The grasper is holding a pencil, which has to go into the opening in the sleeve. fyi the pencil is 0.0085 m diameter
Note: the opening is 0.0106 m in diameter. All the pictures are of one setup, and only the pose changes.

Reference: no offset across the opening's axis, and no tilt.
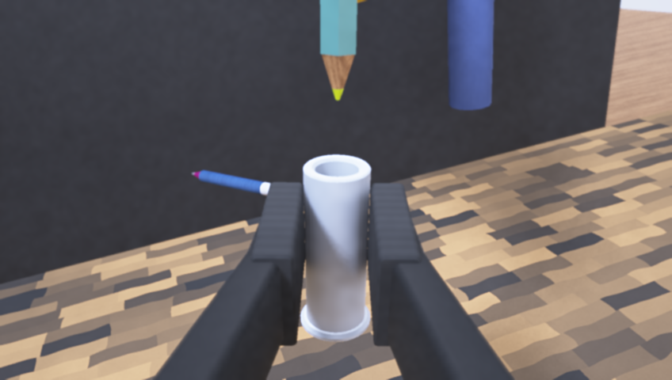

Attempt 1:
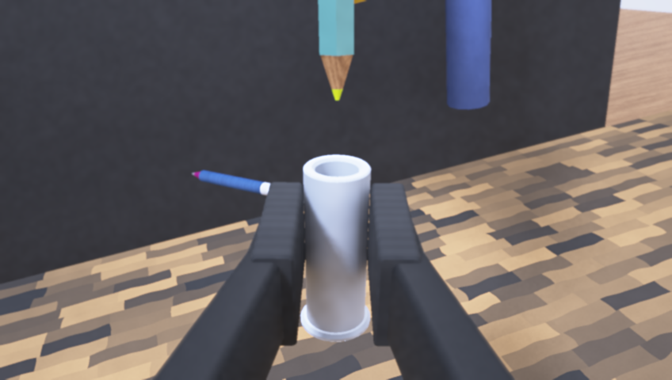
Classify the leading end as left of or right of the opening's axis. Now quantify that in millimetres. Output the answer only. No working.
0.1 mm left
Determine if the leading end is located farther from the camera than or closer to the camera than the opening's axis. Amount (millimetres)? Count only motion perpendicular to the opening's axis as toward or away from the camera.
2.8 mm farther
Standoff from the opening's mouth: 15.3 mm

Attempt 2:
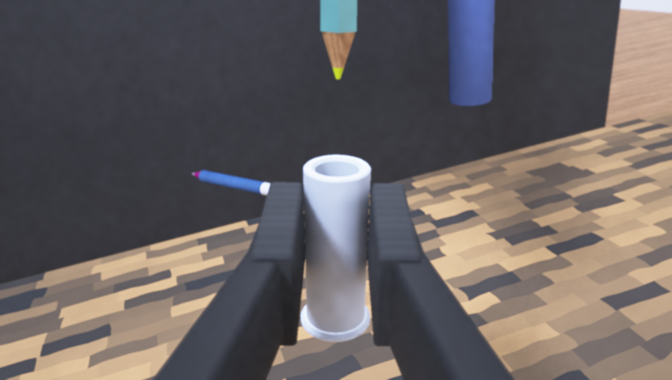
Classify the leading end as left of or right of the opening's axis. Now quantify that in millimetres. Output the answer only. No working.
0.0 mm
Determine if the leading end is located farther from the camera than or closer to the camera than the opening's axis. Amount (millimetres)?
0.6 mm farther
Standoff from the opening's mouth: 20.6 mm
